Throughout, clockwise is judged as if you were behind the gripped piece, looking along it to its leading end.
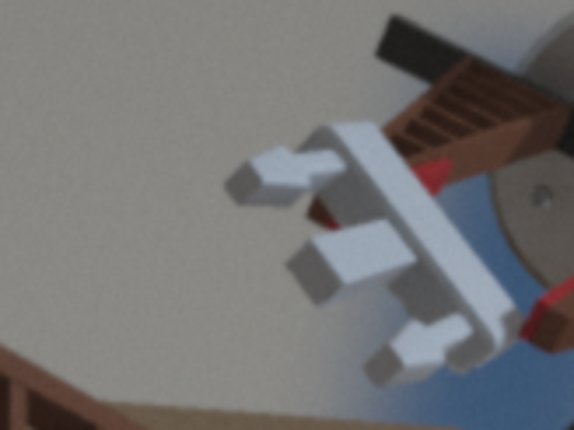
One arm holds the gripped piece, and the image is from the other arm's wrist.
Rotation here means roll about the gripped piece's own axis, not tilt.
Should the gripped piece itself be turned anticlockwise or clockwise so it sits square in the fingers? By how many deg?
Clockwise, 23°
